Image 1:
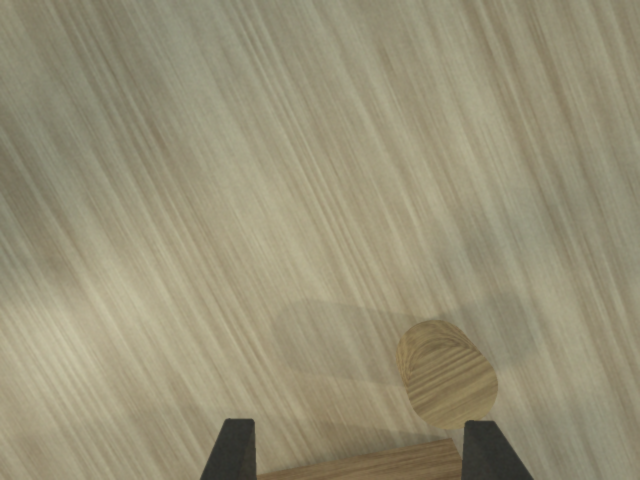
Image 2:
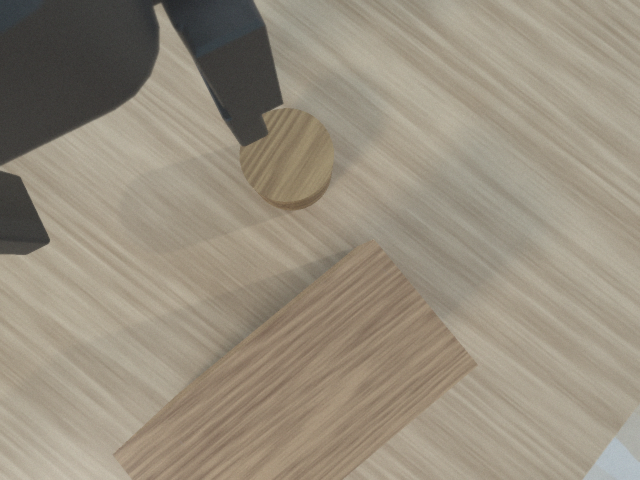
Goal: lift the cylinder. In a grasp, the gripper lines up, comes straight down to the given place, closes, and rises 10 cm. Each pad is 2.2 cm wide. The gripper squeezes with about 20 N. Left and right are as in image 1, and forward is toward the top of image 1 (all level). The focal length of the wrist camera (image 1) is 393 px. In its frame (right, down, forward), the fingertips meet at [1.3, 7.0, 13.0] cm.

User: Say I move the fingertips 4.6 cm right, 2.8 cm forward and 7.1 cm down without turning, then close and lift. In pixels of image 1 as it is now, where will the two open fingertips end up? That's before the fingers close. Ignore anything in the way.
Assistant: [373, 302] and [511, 302]

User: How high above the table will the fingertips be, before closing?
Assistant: 1.7 cm

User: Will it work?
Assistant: No.
